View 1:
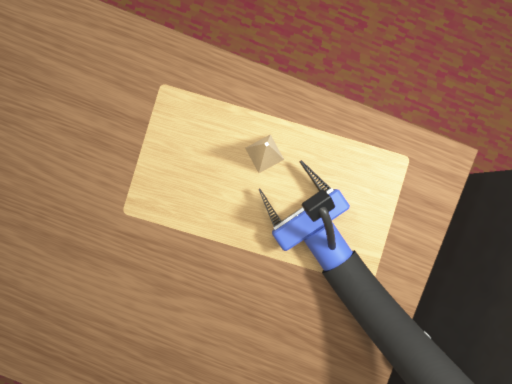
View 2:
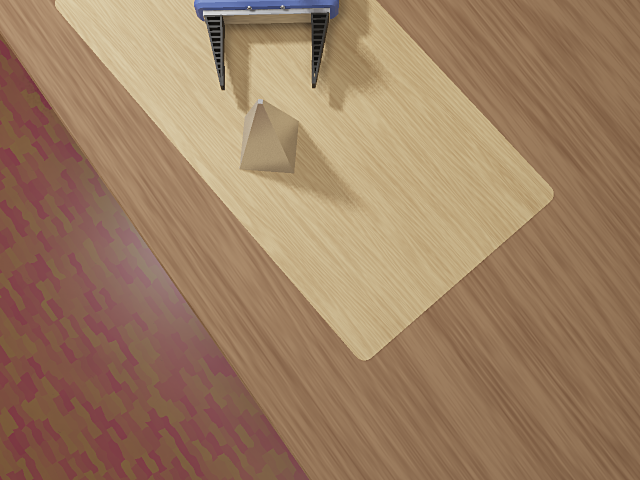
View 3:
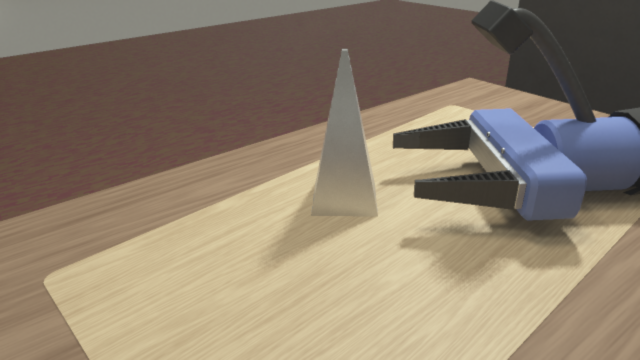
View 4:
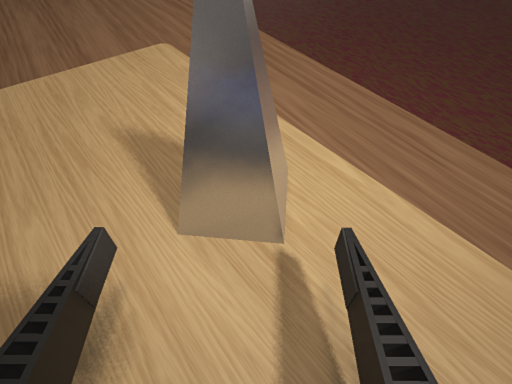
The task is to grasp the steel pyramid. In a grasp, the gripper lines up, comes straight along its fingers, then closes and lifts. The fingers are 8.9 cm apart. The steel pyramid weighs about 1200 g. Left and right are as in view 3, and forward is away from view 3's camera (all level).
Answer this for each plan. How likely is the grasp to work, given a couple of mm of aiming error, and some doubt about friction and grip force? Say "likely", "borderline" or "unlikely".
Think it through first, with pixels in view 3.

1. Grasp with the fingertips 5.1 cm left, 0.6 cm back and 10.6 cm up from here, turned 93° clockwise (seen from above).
Open fingertips: (285, 43) and (403, 40)
Their height above the table: 14.1 cm
Way in: clear.
Between the pads: nothing. They close 0.3 cm short of it.
Answer: unlikely
